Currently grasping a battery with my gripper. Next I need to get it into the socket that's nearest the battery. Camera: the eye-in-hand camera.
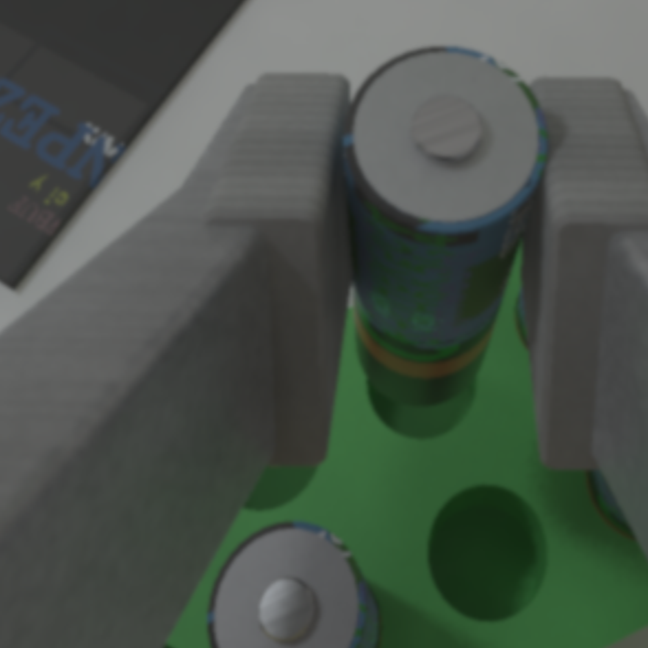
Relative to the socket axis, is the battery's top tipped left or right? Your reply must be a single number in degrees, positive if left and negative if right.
-2

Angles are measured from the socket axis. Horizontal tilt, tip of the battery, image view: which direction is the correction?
Right

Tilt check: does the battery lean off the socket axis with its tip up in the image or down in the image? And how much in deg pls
0 deg

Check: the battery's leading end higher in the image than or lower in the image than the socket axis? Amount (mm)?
Lower, 3.1 mm
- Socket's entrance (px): [421, 379]
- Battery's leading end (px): [421, 337]
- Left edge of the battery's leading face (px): [355, 336]
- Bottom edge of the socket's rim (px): [421, 439]
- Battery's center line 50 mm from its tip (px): [438, 198]
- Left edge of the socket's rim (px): [366, 379]
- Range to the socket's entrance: 19.2 cm
